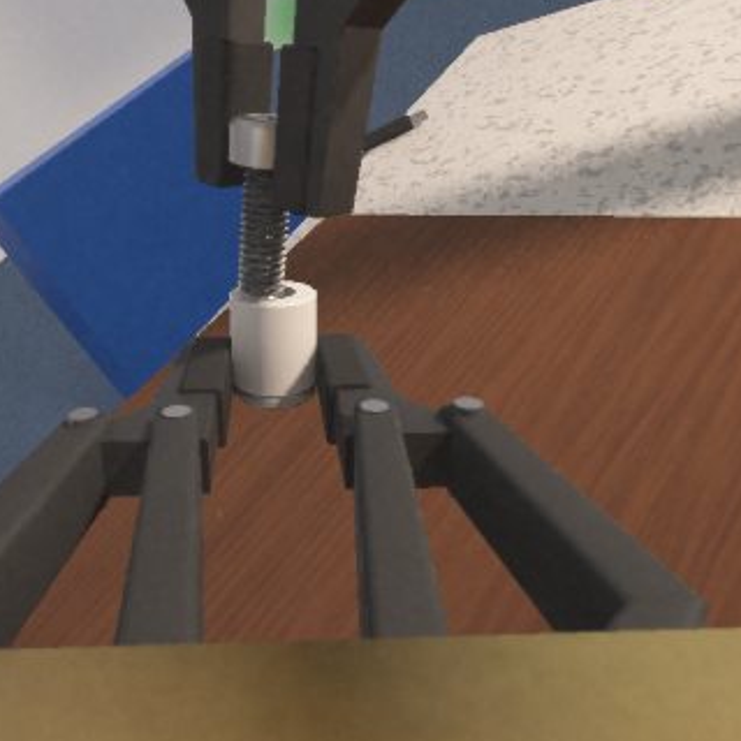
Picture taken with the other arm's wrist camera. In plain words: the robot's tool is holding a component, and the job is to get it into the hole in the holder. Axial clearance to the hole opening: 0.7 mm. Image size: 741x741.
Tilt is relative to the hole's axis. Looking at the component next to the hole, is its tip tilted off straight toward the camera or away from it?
Its tip is tilted off away from the camera.
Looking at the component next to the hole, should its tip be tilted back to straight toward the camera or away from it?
Its tip should be tilted back toward the camera.
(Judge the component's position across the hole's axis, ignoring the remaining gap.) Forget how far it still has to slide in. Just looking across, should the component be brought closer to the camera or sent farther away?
farther away
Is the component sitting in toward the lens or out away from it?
in
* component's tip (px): (260, 292)
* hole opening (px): (272, 292)
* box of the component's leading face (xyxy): [237, 284, 283, 301]
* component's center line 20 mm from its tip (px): (266, 199)
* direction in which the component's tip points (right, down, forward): [-0.06, 0.92, 0.40]
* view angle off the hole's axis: 74 degrees
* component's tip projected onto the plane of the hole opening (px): (260, 295)
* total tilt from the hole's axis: 7 degrees
